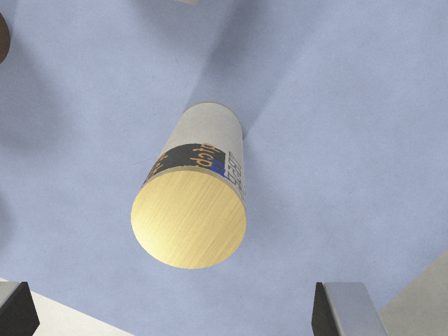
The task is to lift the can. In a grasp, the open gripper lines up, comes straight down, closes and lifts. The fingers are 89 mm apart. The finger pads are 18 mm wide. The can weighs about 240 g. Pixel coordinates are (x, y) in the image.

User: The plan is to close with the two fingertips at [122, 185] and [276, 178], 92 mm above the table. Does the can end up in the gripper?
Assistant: Yes
